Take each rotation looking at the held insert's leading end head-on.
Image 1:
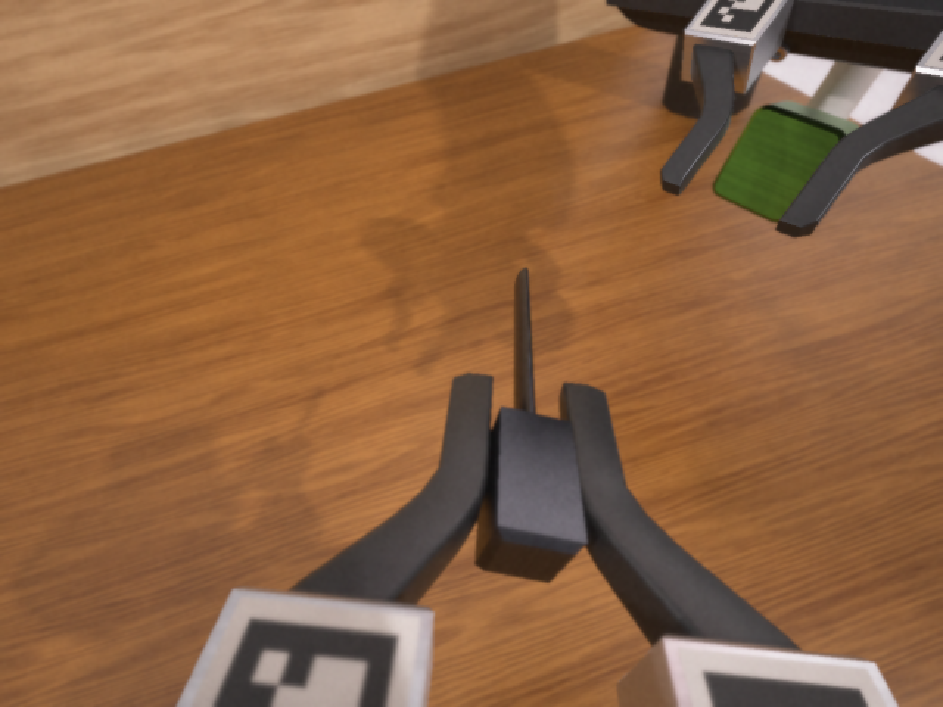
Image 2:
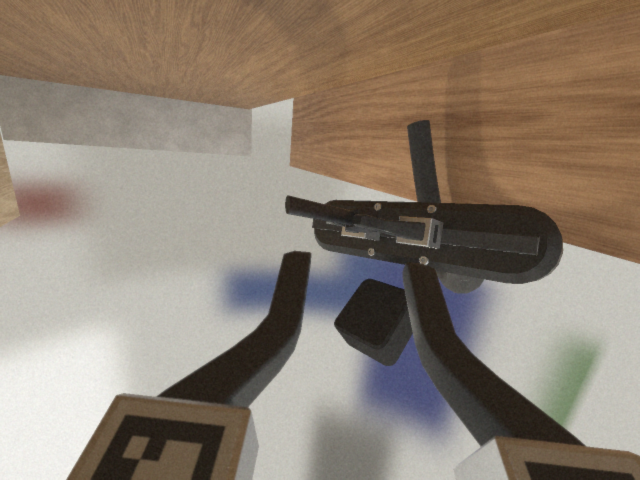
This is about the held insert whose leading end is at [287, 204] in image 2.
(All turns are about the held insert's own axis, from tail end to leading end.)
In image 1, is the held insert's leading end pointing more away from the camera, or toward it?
away
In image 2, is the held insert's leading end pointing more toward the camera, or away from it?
toward
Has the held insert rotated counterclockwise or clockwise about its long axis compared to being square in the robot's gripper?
counterclockwise
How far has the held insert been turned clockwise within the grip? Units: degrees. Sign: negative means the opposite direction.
-10
